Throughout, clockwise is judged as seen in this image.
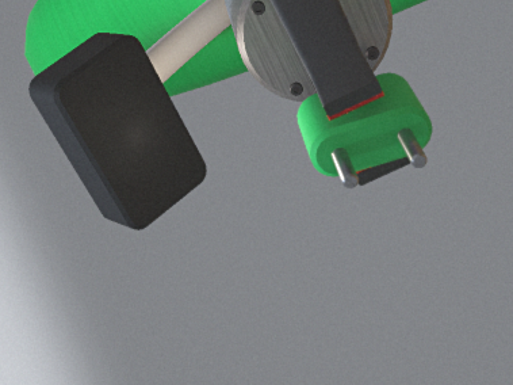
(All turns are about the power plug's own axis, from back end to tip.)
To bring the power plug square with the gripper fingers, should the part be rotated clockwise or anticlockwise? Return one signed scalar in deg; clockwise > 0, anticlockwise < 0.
-8.8
